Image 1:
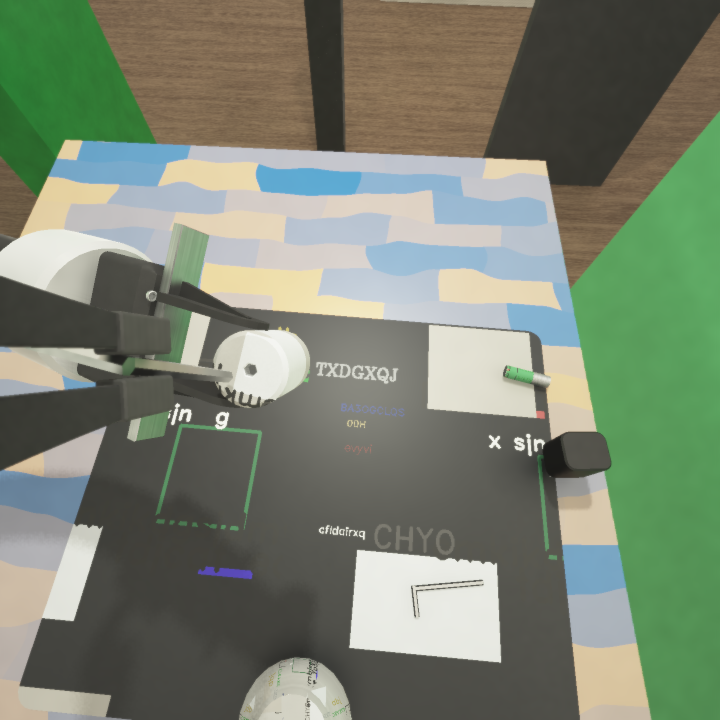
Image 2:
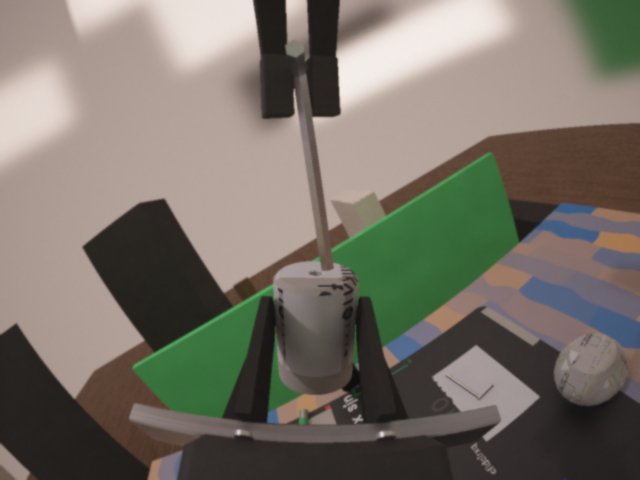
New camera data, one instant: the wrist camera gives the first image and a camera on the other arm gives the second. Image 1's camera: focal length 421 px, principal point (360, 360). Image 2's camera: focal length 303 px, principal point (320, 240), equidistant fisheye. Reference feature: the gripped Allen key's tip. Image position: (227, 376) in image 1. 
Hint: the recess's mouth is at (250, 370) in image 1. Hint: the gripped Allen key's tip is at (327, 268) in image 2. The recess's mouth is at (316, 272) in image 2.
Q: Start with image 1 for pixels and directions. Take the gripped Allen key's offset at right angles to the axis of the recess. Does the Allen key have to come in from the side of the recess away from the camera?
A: Yes
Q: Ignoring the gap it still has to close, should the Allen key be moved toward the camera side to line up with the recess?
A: Yes
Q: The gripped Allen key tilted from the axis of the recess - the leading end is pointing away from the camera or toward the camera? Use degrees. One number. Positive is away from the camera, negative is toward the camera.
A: 3
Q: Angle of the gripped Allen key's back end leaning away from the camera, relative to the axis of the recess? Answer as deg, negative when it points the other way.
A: -3
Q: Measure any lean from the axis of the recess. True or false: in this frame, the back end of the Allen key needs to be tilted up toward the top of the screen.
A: False
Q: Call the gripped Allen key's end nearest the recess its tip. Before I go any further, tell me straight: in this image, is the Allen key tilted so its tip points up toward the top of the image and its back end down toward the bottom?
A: No
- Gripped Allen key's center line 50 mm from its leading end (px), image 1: (157, 368)
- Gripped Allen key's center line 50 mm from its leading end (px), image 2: (306, 121)
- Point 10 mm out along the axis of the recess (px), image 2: (316, 246)
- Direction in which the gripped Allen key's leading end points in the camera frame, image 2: [0.14, 0.95, 0.29]
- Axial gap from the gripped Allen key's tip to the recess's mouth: 4.1 mm
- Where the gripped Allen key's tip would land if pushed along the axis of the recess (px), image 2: (327, 279)
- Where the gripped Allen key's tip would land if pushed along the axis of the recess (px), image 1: (231, 375)
